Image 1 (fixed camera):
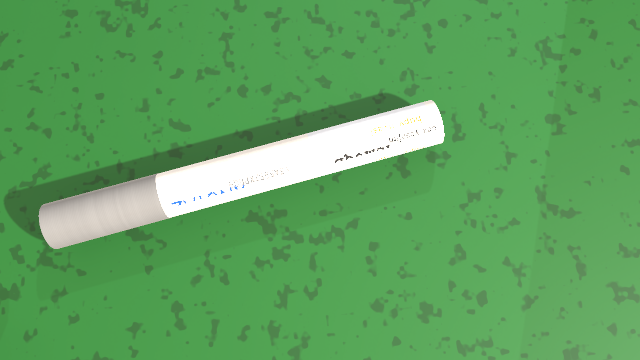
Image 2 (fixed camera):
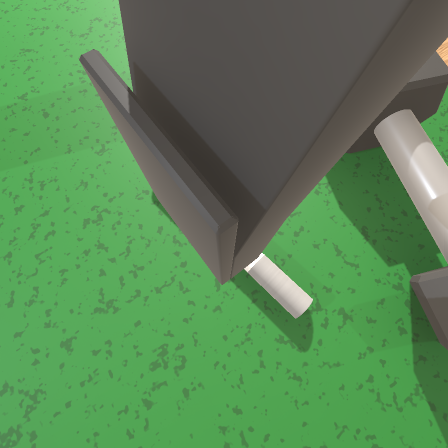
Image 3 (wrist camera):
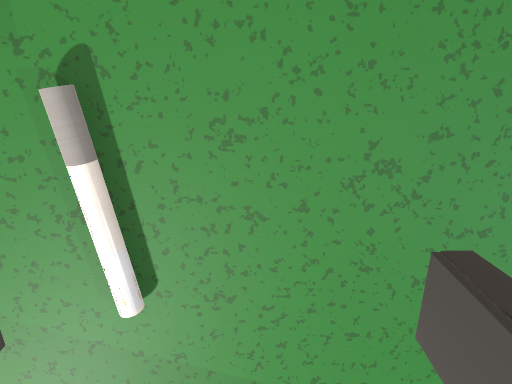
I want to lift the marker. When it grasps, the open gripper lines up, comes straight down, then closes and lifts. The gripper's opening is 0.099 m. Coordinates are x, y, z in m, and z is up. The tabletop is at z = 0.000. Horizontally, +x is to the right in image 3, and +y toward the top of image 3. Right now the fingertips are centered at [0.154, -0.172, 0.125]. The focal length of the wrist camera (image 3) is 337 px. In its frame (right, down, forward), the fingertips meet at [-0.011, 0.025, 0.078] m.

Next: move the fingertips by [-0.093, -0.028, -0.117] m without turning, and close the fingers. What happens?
It's held firmly, and lifts cleanly.

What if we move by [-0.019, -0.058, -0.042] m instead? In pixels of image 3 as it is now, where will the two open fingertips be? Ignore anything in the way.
[59, 355] and [303, 350]

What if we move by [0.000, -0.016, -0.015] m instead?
[45, 316] and [387, 310]

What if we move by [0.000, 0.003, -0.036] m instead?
[70, 223] and [371, 218]

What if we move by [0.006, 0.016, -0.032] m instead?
[74, 189] and [399, 184]

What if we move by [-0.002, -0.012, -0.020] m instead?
[46, 291] and [377, 285]
